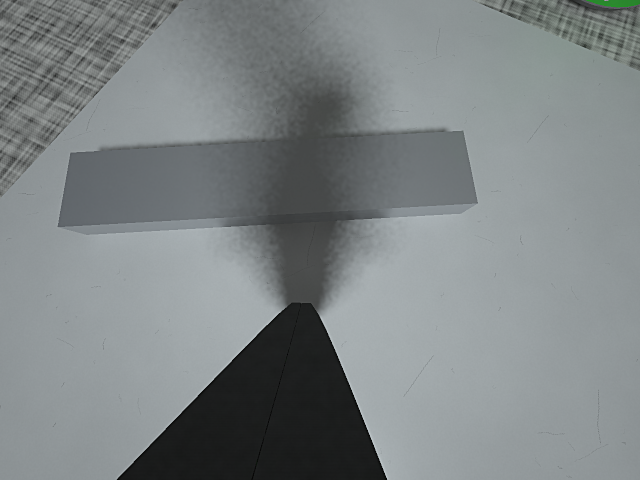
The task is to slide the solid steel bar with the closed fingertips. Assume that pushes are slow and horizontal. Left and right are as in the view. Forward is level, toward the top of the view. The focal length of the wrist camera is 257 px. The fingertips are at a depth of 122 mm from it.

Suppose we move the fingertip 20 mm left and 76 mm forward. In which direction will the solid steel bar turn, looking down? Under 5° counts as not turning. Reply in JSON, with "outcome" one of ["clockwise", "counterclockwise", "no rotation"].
{"outcome": "no rotation"}

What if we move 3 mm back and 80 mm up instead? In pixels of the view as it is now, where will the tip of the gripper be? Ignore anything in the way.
(263, 375)
